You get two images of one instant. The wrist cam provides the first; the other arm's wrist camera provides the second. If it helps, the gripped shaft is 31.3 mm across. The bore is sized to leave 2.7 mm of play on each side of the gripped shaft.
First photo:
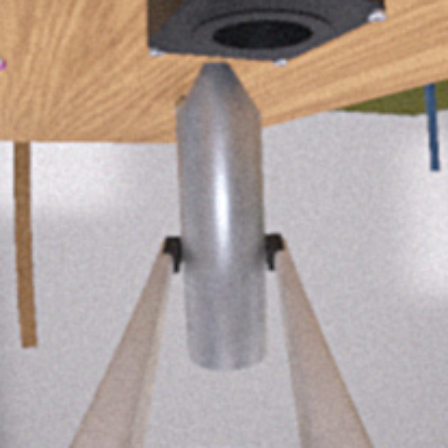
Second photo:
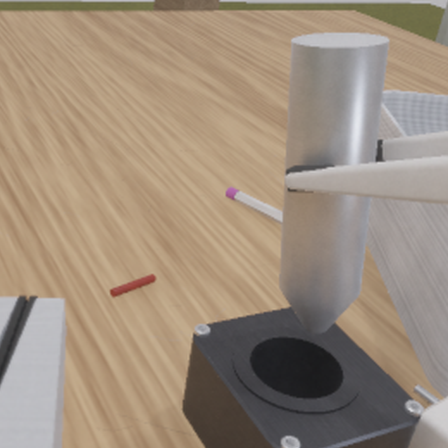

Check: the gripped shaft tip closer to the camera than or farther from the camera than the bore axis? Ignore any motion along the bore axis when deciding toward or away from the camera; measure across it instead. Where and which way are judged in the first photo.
Farther

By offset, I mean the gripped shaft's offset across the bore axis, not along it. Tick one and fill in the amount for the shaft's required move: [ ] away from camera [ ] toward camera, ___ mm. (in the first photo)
Toward camera, 3.1 mm

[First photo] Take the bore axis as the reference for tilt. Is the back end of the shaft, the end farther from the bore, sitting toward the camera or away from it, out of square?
Away from it

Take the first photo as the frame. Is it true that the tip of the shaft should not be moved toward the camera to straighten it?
Yes
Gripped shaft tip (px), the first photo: [215, 62]
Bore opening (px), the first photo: [262, 36]
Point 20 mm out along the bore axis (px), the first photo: [264, 90]
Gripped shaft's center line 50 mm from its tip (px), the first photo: [221, 199]
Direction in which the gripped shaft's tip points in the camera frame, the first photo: [-0.04, -1.00, -0.08]
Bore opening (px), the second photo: [296, 366]
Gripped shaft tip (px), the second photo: [315, 327]
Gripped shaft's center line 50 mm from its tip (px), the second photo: [325, 213]
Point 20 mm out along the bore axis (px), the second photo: [307, 325]
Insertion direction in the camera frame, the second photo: [-0.09, 0.83, 0.54]
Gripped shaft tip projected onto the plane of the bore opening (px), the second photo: [311, 343]
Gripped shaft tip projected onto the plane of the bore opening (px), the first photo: [215, 40]

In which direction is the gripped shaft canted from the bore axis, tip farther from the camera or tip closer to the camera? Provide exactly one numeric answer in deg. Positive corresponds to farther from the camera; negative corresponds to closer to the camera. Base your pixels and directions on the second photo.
-3

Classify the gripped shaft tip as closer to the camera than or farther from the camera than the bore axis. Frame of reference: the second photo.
Farther
